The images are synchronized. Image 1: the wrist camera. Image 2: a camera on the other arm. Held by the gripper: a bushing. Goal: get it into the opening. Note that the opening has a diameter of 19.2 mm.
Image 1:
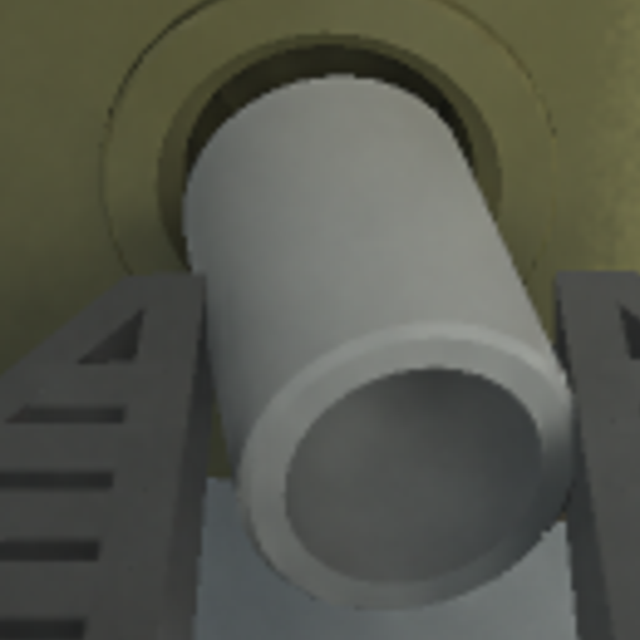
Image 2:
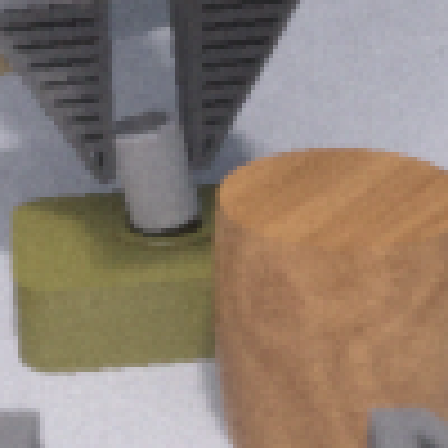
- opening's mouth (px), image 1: x=329, y=188
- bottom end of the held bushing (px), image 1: x=326, y=204
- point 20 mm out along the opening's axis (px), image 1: x=323, y=380
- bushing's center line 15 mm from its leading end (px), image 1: x=373, y=348
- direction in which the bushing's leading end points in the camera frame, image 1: [-0.18, -0.36, 0.92]
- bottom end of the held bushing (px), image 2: x=165, y=212
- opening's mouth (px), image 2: x=165, y=219
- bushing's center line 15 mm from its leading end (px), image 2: x=152, y=161
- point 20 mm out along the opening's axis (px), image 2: x=163, y=148
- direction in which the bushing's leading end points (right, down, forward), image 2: [0.22, 0.91, 0.35]
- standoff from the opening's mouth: 2 mm
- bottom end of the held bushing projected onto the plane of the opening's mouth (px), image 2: x=166, y=219
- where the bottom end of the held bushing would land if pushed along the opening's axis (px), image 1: x=327, y=188

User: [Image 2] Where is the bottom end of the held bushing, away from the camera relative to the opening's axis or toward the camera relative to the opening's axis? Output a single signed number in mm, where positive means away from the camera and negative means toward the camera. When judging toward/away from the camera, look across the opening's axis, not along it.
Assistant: 0

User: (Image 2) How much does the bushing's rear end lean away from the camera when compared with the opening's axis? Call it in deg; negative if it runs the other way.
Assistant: -1.5

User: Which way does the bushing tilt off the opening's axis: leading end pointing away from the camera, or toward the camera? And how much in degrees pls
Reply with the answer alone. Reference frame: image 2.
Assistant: away, 1.5 deg

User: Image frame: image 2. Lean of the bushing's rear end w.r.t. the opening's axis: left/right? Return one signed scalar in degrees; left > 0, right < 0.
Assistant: +11.0

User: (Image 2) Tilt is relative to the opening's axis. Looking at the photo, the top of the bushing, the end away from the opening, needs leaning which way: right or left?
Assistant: right
